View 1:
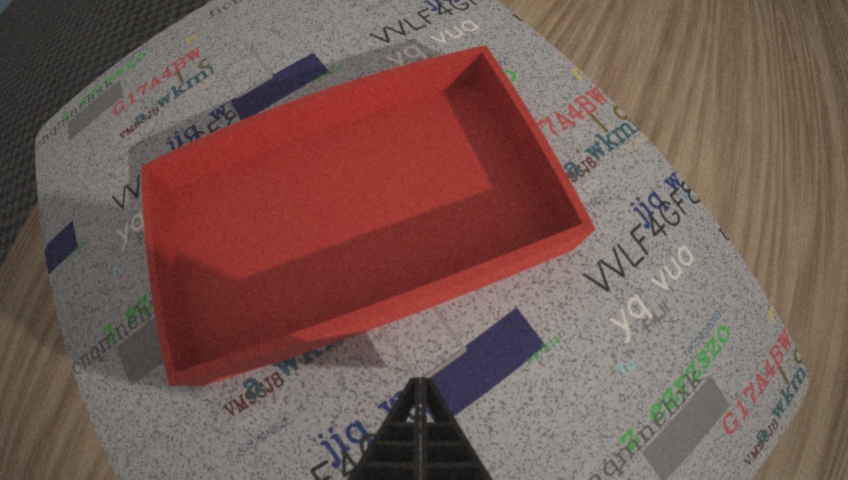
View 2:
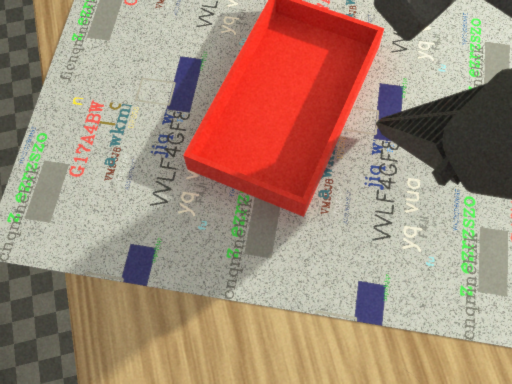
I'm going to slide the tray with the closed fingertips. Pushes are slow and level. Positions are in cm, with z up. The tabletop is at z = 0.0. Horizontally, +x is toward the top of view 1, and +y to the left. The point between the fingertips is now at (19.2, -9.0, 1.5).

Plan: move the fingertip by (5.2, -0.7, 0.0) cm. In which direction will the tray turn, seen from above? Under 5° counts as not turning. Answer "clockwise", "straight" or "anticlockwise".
anticlockwise

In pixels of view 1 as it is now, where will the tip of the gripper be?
(438, 242)

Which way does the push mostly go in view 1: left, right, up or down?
up

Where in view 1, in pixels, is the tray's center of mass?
(345, 208)
